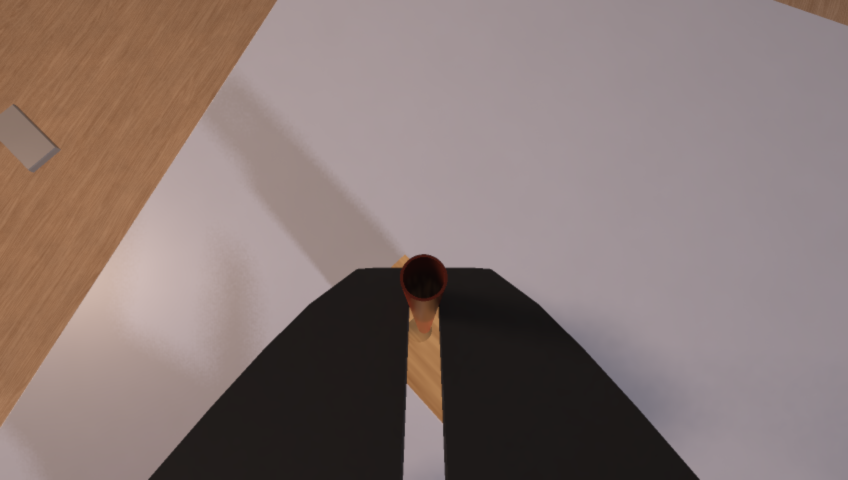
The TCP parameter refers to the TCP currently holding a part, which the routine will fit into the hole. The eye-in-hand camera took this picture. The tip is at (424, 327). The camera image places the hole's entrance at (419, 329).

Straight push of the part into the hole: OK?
Yes. It's lined up and straight, so slide it straight in.
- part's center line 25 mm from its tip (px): (424, 323)
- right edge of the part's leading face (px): (430, 327)
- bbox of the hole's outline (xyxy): [406, 316, 432, 342]
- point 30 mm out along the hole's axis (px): (418, 325)
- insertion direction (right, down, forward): [0.00, 0.24, 0.97]
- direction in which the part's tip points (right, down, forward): [0.00, 0.24, 0.97]
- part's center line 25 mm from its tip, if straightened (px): (424, 323)
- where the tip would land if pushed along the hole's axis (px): (424, 329)
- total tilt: 0 deg
